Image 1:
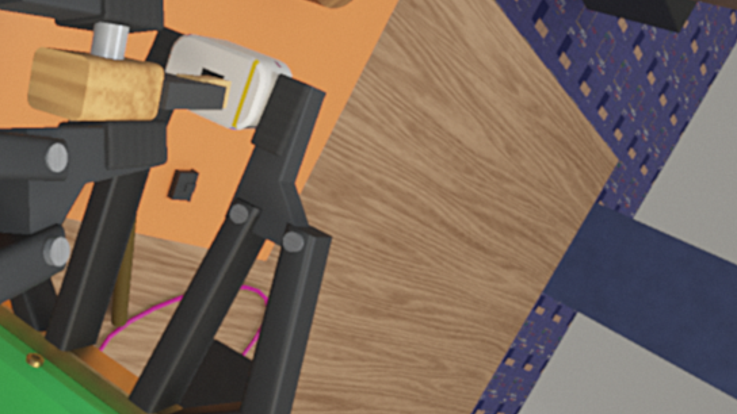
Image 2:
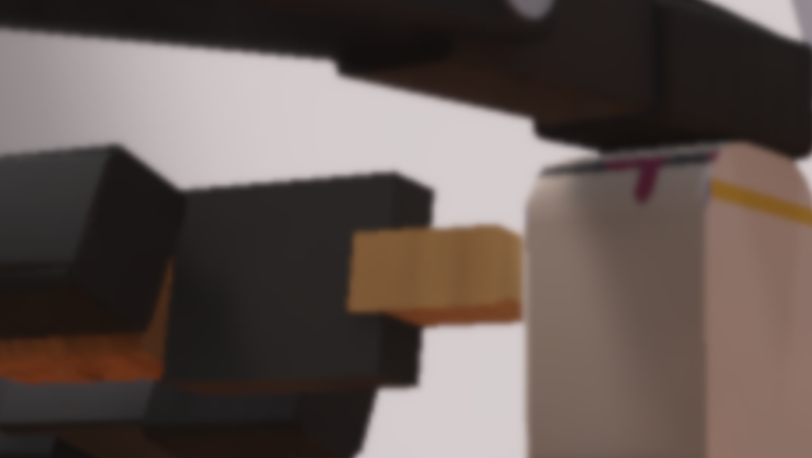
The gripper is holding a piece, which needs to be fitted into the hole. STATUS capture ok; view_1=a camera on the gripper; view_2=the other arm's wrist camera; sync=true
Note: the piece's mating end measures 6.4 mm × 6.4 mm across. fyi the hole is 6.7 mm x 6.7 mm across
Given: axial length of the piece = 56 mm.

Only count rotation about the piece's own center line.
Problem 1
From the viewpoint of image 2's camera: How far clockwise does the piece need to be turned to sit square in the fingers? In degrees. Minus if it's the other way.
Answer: 14
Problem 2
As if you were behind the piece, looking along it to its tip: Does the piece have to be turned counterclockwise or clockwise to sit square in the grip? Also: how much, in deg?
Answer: counterclockwise, 14 degrees
